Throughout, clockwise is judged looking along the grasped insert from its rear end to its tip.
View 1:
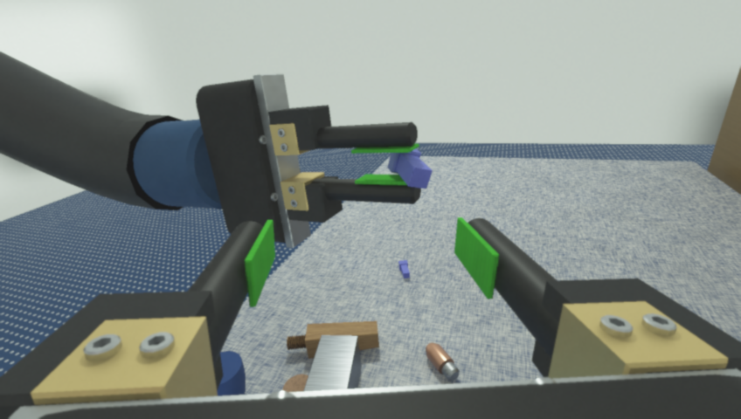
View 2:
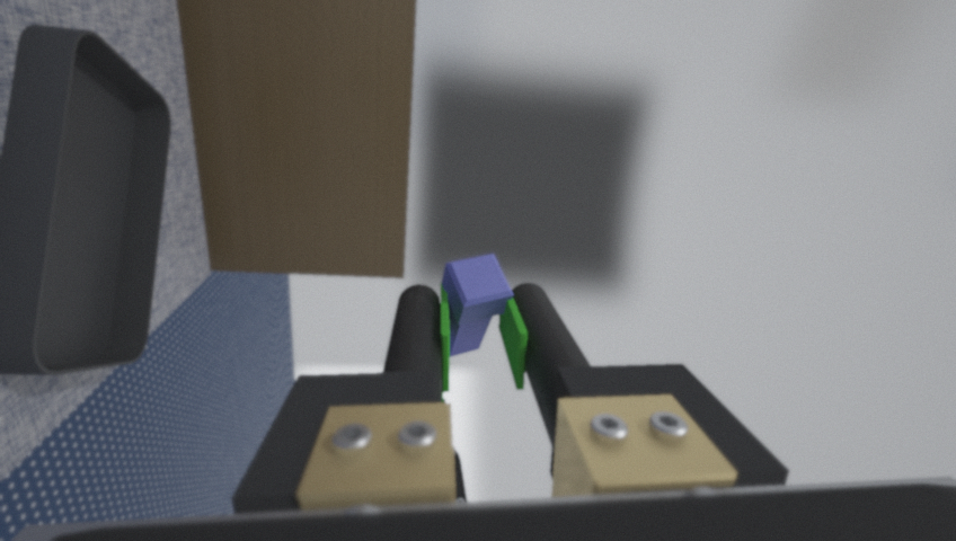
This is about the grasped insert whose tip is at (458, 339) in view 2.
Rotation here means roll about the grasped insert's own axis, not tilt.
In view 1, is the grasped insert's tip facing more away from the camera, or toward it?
toward

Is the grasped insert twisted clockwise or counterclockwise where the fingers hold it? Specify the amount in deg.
counterclockwise, 18°
